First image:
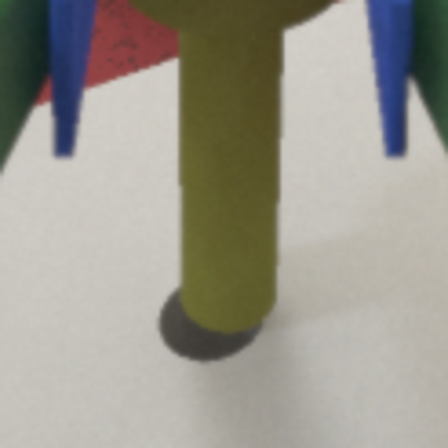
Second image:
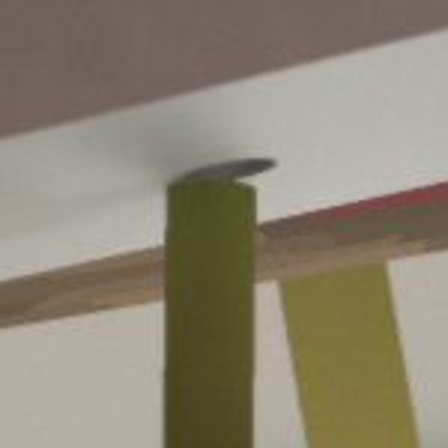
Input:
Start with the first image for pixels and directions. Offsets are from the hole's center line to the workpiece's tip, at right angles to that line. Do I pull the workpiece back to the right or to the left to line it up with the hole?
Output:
left
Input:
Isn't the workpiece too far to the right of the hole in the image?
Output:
Yes
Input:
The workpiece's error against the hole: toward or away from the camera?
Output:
Away
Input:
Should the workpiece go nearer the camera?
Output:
Yes
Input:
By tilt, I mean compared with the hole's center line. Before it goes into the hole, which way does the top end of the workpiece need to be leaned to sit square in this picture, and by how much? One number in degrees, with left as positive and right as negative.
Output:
11°
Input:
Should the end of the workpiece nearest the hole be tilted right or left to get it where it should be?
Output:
right
